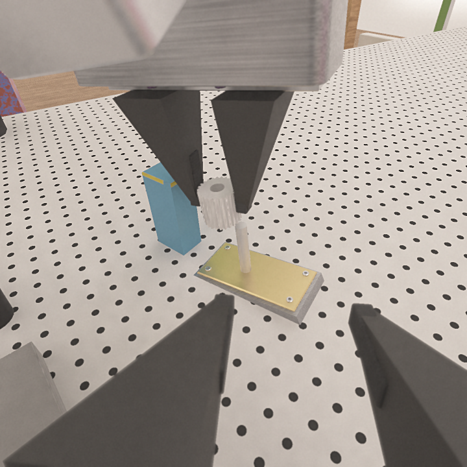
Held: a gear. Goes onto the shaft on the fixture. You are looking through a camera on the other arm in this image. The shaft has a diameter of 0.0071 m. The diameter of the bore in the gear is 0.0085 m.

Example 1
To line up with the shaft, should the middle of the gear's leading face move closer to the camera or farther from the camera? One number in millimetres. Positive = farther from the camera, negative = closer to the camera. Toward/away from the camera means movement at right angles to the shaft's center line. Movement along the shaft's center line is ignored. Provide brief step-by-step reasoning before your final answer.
Leading end at (223, 217), shaft at (240, 225)
Gap along the axis ≈ 2.0 mm
Pushed straight on, it lands at (223, 220)
Its miss has a component of 7.4 px farther from the camera
Scale that way ≈ 0.97 px/mm
Offset = 7.4 / 0.97 = 7.6 mm
So: -7.6
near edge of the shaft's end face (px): (241, 228)
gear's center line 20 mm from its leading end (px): (217, 190)
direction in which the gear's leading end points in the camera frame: [0.13, 0.74, 0.66]
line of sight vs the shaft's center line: 54°
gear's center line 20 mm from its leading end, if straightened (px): (218, 188)
